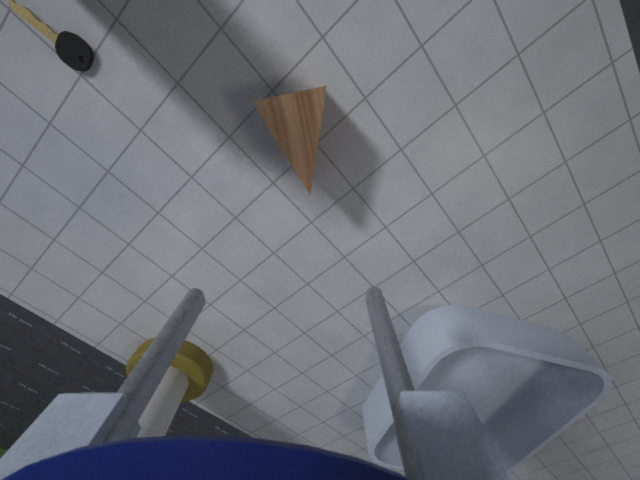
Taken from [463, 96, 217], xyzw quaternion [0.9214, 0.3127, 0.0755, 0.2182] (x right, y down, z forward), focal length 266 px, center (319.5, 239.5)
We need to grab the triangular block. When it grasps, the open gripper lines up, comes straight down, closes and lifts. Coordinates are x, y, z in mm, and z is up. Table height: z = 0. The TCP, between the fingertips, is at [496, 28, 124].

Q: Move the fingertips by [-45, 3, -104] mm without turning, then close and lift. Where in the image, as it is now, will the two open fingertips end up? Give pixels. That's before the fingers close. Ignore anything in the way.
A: [205, 173] and [300, 172]

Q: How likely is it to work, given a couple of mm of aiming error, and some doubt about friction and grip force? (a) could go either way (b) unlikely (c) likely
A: b

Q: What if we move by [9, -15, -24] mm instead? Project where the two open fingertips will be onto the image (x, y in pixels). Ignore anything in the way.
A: [225, 294] and [353, 293]
